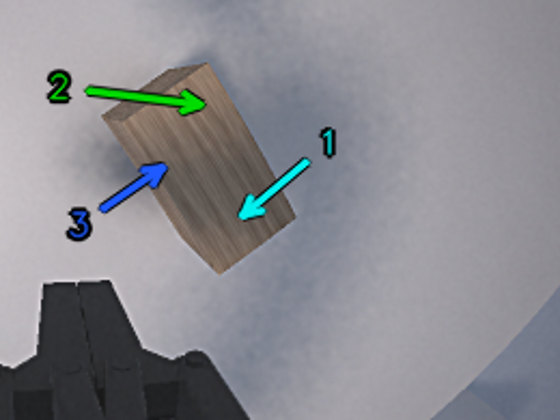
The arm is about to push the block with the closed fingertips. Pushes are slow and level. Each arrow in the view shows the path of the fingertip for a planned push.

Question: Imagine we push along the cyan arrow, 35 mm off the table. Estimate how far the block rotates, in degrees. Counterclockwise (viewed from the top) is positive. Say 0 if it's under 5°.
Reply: -28
